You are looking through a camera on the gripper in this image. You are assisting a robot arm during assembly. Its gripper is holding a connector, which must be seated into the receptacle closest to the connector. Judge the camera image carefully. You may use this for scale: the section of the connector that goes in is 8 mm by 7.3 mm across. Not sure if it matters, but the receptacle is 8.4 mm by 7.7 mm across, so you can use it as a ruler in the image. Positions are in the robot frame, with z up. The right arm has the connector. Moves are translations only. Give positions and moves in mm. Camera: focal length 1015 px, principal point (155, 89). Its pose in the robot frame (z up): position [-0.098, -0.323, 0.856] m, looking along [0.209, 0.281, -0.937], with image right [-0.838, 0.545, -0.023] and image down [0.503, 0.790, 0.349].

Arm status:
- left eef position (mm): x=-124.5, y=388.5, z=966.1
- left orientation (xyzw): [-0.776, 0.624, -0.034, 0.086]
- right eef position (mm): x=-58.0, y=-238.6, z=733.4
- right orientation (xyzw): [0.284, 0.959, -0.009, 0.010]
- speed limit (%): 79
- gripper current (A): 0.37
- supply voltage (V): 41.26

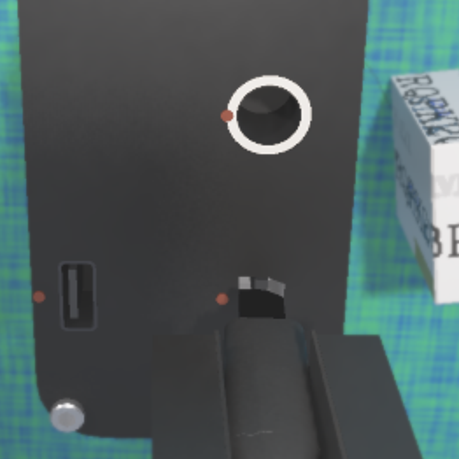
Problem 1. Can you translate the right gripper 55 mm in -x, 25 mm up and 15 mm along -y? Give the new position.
x=-113.0, y=-253.6, z=758.4
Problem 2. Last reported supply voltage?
41.26 V
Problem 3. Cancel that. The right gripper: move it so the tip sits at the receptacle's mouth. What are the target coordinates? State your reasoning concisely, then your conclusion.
Now at x=-58.0, y=-238.6, z=733.4
Move by x=0.2, y=1.5, z=-5.6
x: -58.0 + 0.2 = -57.8
y: -238.6 + 1.5 = -237.1
z: 733.4 - 5.6 = 727.8
Final answer: x=-57.8, y=-237.1, z=727.8
